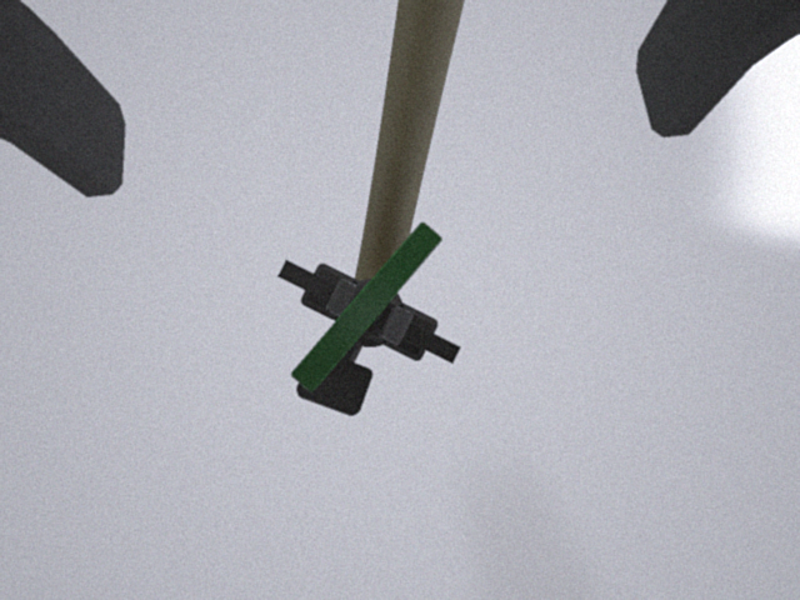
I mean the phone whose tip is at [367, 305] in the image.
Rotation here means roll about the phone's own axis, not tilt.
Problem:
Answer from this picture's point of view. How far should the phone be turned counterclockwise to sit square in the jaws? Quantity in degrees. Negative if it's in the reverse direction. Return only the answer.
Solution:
14
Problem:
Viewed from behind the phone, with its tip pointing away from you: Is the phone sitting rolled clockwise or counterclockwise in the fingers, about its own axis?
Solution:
counterclockwise
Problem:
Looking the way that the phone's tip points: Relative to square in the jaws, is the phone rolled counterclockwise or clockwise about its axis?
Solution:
counterclockwise
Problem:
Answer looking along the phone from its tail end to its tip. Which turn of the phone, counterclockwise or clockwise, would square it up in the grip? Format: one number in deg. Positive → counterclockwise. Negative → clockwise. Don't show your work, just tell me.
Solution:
-14
